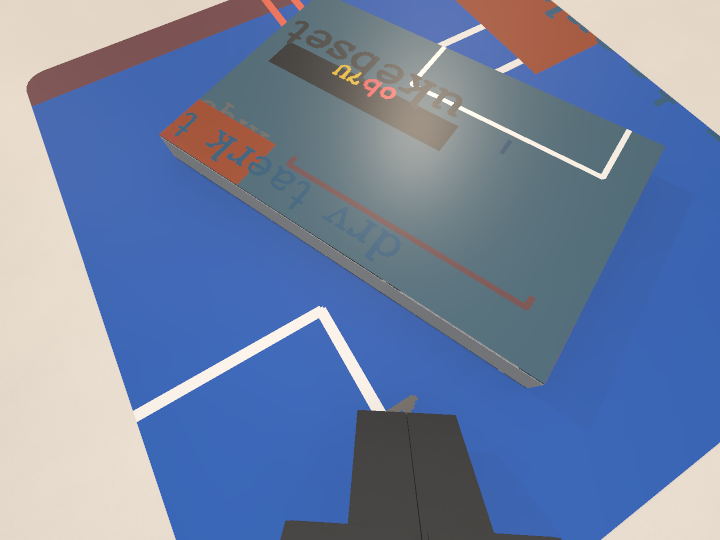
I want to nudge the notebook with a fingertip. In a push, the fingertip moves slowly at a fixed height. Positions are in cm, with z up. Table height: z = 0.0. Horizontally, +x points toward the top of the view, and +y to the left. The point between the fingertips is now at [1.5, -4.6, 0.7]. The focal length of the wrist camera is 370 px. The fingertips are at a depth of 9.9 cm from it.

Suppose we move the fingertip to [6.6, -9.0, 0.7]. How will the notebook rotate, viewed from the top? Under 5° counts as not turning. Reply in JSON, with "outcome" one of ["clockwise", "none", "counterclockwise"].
{"outcome": "counterclockwise"}
